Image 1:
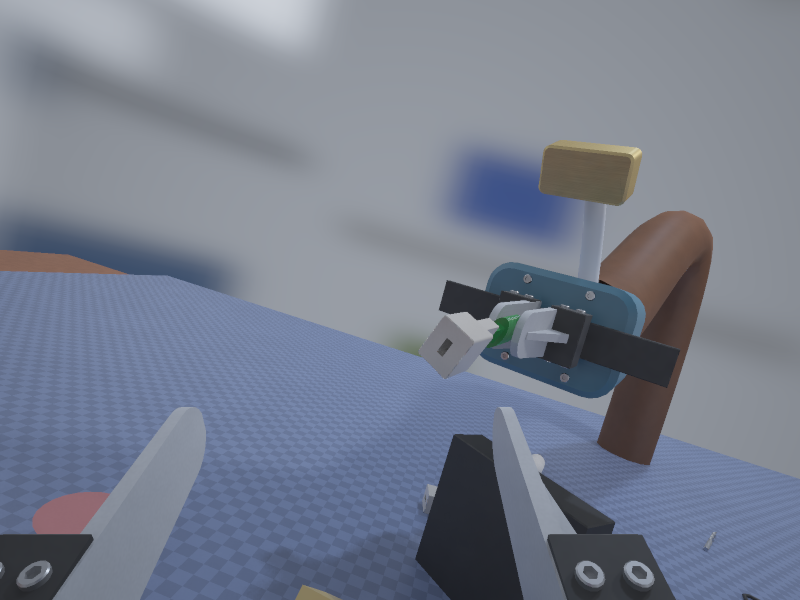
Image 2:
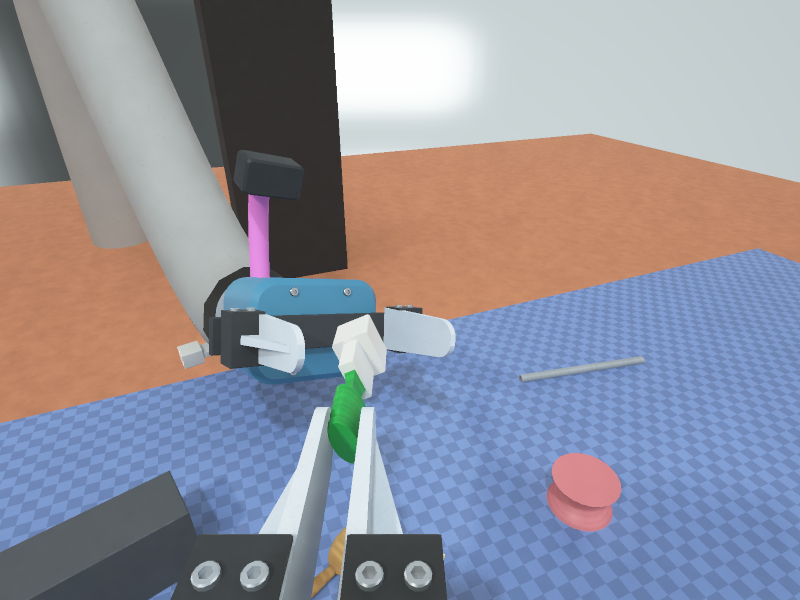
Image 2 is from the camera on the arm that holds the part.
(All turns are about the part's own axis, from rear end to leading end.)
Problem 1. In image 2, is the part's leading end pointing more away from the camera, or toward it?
Away
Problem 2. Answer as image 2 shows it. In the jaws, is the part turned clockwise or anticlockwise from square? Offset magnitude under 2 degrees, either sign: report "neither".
Anticlockwise
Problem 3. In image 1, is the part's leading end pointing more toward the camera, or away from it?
Toward
